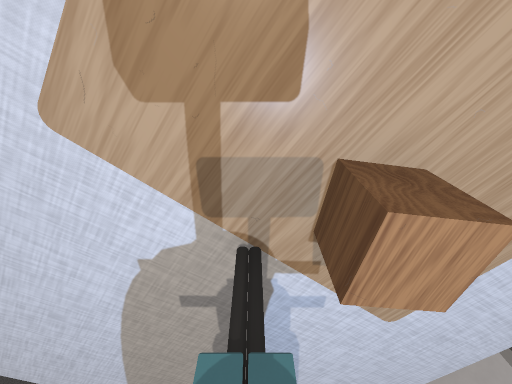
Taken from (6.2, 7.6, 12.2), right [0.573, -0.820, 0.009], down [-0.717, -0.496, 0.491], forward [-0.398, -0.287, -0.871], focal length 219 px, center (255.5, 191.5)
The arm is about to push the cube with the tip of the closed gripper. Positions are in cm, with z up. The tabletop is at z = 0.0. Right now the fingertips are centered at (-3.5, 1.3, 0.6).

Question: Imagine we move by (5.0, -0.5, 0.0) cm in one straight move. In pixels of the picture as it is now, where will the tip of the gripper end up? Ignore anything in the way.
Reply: (299, 207)

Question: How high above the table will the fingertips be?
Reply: 0.6 cm

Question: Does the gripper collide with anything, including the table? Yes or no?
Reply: No
